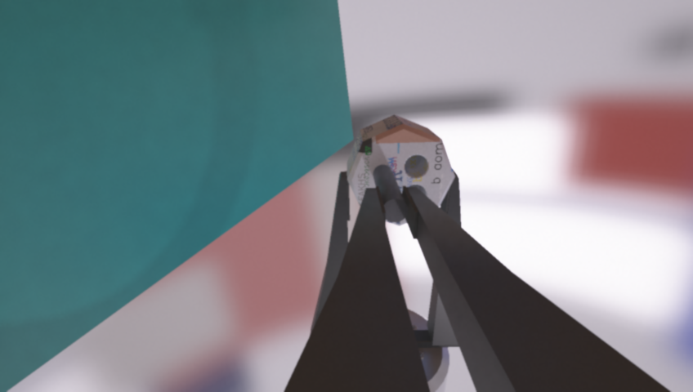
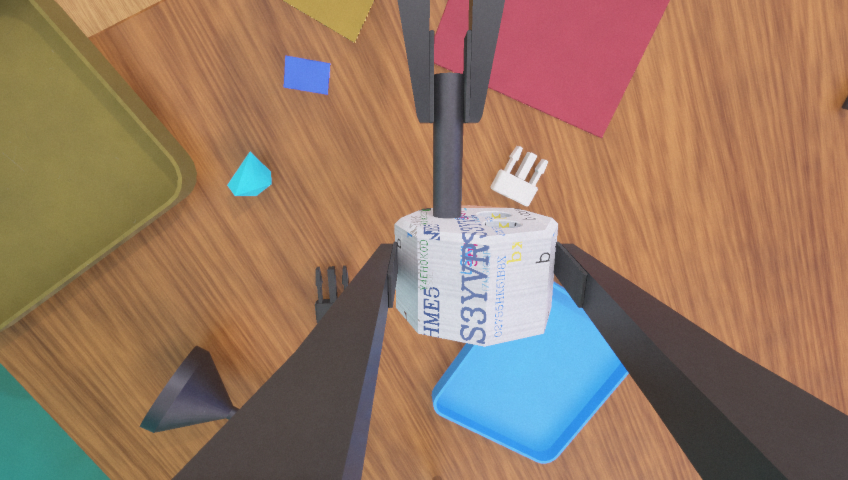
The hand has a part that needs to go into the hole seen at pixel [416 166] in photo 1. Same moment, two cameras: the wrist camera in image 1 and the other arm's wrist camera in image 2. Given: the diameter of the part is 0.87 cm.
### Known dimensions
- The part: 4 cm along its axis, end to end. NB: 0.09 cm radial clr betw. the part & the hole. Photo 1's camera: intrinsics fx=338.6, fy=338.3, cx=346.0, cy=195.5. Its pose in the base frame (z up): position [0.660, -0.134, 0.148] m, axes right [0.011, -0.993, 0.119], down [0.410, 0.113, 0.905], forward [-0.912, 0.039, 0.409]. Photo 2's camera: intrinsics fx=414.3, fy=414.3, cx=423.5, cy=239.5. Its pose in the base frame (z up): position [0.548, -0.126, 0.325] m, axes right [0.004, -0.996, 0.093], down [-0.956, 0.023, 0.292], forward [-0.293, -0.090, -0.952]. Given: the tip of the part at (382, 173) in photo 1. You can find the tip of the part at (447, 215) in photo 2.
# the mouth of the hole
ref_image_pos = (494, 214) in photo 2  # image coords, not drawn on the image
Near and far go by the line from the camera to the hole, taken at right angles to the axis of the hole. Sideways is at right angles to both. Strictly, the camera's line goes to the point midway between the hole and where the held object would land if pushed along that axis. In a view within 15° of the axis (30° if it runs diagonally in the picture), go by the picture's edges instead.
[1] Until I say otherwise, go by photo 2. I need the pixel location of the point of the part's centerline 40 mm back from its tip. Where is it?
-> (449, 75)
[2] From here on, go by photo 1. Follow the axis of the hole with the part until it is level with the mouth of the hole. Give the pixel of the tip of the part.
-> (382, 173)
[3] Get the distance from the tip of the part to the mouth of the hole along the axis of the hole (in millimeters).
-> 0 mm
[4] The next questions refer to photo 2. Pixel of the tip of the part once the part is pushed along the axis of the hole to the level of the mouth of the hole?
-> (447, 216)
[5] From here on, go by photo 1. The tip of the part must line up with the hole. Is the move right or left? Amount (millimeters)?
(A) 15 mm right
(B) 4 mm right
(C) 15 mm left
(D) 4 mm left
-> A
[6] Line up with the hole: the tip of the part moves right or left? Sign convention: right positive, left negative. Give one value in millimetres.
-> 15
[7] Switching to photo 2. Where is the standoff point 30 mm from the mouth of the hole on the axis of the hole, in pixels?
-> (498, 113)
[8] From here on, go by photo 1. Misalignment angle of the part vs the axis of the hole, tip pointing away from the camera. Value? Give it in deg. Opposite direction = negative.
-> 0
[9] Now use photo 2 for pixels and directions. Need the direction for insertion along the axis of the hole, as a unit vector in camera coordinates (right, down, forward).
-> [0.00, 0.97, 0.25]
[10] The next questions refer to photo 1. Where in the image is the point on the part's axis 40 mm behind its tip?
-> (395, 210)
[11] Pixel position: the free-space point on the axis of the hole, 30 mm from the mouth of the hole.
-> (432, 190)
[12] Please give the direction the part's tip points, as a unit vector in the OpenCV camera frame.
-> [-0.01, -0.37, 0.93]
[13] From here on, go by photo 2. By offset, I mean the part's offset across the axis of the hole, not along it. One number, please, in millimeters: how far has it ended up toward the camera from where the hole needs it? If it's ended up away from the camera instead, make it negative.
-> +5 mm
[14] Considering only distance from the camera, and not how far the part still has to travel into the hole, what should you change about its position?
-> Move it farther from the camera
